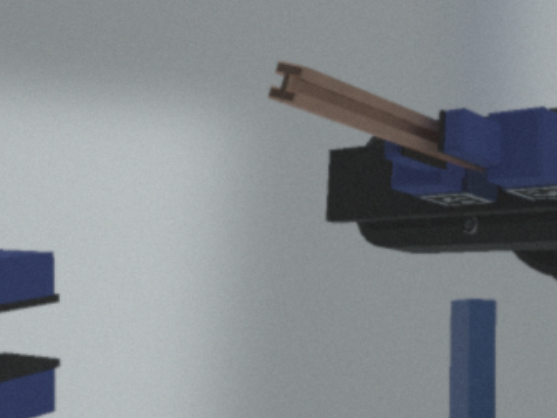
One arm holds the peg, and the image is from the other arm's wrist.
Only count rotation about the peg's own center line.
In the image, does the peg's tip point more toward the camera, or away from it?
toward
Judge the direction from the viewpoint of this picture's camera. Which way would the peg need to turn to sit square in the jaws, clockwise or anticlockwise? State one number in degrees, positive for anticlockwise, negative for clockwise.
17
